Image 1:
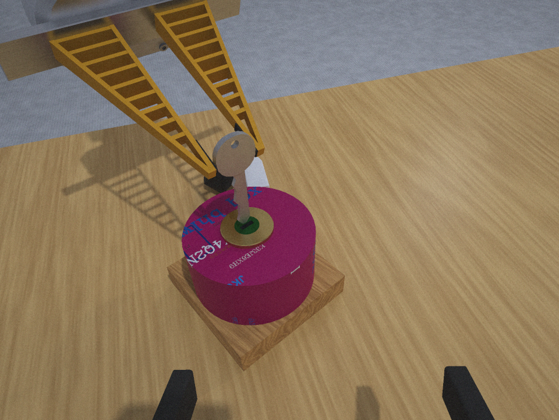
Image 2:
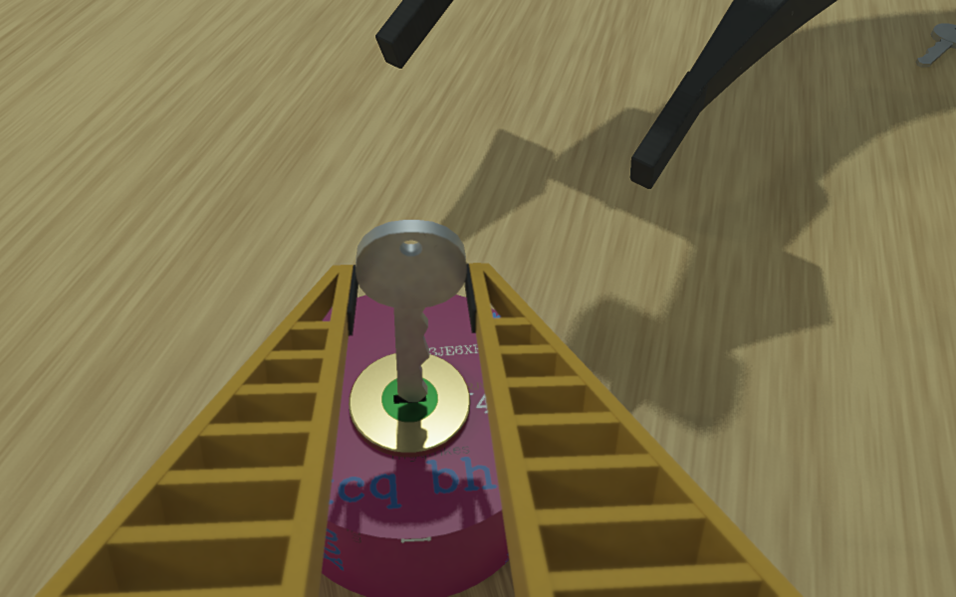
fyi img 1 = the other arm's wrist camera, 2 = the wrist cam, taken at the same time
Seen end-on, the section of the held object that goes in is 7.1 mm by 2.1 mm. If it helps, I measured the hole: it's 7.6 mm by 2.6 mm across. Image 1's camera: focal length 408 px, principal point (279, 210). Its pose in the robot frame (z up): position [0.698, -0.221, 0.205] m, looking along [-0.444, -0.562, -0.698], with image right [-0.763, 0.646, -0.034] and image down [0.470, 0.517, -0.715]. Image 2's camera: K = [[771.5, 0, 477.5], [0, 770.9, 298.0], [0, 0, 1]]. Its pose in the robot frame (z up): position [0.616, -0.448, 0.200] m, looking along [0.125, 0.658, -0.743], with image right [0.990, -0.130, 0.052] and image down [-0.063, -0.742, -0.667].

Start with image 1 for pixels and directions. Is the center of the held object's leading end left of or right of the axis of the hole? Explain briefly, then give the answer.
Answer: Lower end at (243, 221), hole at (246, 225)
Gap along the axis ≈ 2.0 mm
Pushed straight in, it lands at (244, 224)
Its miss has a component of 2.7 px left
Scale that way ≈ 1.94 px/mm
Offset = 2.7 / 1.94 = 1.4 mm
Answer: Left

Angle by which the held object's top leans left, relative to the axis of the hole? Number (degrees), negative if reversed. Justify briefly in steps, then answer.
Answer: Lower end at (243, 221)
50 mm back along its center line: (232, 140)
If it were straight, that would be at (232, 140)
The difference has a component of 0.0 px left
At about 2.33 px/mm, that's 0.0 / 2.33 = 0.0 mm
Its top leans asin(0.0 / 50) = 0° that way
Answer: 0

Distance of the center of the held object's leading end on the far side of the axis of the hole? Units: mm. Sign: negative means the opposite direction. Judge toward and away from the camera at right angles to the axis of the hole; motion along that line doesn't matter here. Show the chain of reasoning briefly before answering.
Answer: Image 1: lower end at (243, 221), hole at (246, 225)
Image 2: lower end at (413, 398), hole at (409, 398)
Let g be the gap along the axis, d the offset away from image 1's camera, and s the offset to the right in image 1
s ≈ -1.4 mm
In image 1 it looks 1.9 mm out along the axis: 0.7 g + 0.72 d = 1.9
In image 2 it looks 0.0 mm out along the axis: 0.57 g - 0.72 d + 0.39 s = 0.0
Solving: g = 1.9 mm, d = 0.8 mm
Answer: 0.8
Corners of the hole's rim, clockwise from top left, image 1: (239, 227), (251, 220), (254, 222), (242, 230)
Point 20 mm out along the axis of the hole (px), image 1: (243, 196)
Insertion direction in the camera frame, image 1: [0.03, 0.72, 0.70]
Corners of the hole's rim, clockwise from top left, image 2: (393, 395), (425, 392), (426, 401), (393, 404)
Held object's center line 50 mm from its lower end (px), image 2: (410, 238)
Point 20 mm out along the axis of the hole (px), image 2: (408, 344)
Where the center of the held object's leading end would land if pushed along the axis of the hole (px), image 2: (413, 403)

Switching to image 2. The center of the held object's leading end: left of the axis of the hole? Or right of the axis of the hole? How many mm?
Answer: Right, 0.9 mm
